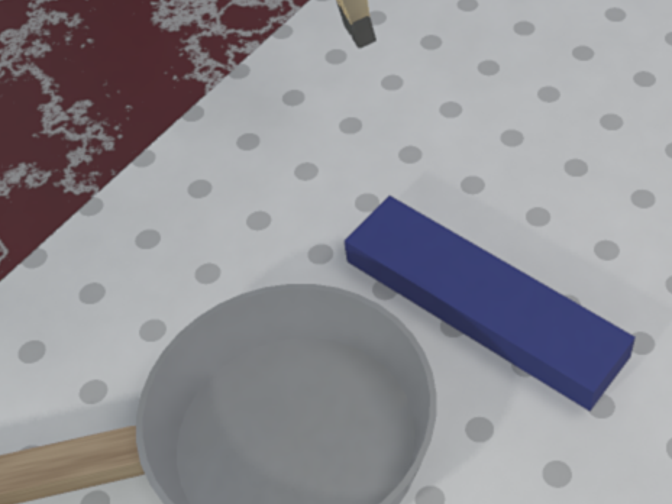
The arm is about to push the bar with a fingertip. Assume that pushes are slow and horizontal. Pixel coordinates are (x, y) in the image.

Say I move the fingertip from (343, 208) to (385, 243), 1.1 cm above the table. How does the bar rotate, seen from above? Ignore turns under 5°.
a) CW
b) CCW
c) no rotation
c
